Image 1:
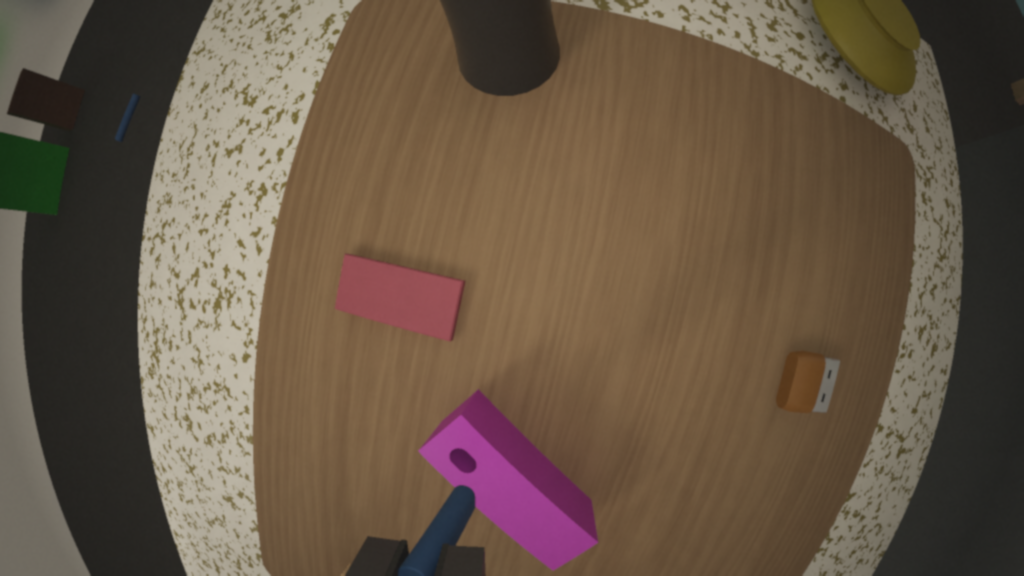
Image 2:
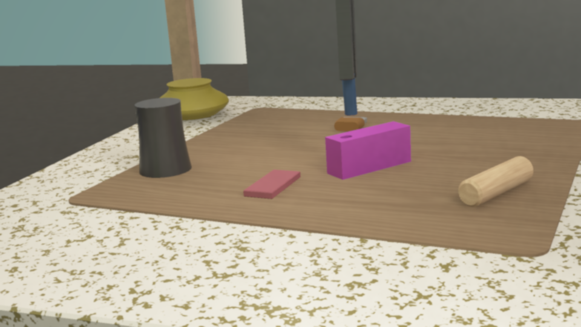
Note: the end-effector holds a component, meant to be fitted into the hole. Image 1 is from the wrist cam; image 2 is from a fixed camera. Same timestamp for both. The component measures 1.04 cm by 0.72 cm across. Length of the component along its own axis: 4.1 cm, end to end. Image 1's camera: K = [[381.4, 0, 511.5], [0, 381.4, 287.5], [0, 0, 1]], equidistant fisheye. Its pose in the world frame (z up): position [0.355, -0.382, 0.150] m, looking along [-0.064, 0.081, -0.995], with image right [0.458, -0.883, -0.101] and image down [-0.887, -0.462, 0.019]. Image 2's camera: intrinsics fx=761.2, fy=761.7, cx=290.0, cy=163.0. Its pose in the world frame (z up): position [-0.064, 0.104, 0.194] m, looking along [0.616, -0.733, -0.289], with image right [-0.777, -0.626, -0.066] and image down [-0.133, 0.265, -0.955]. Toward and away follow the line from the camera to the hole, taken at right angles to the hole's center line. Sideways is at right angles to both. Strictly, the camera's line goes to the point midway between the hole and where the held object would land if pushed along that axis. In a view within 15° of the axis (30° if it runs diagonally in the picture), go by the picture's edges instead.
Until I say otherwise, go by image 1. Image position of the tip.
(464, 498)
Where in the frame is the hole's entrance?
(462, 460)
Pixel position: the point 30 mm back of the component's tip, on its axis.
(429, 556)
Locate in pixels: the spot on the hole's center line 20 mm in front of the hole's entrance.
(448, 489)
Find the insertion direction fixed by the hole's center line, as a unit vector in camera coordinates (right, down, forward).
[0.10, -0.02, 0.99]
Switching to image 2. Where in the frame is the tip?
(351, 114)
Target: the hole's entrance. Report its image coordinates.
(346, 136)
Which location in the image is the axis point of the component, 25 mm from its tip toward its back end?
(348, 84)
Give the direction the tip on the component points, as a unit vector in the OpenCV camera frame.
[0.10, 0.93, 0.35]
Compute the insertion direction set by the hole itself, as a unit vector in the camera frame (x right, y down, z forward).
[0.07, 0.95, 0.29]
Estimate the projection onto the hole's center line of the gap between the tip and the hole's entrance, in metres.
0.0178 m
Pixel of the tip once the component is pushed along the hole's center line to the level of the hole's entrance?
(352, 135)
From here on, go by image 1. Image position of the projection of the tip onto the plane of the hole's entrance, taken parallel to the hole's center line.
(475, 472)
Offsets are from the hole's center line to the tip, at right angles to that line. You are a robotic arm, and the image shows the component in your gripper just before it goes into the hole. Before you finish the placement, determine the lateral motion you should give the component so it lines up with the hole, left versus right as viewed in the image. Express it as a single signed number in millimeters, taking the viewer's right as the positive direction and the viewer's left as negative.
-5.6 mm
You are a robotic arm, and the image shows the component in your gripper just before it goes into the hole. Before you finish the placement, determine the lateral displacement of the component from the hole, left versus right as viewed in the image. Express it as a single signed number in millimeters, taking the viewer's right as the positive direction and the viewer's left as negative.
+5.6 mm
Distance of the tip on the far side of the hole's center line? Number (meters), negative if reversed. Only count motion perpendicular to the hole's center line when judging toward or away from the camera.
0.0023
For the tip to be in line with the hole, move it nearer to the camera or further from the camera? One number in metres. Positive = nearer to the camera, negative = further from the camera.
0.0023
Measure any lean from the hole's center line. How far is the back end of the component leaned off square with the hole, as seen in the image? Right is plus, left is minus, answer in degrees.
-4°
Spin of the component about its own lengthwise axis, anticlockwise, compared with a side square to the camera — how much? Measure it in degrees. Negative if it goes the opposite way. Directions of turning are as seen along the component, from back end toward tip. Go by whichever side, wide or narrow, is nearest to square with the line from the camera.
26
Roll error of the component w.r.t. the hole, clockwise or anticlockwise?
Clockwise
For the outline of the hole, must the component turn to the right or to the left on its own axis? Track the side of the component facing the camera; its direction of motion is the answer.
Left
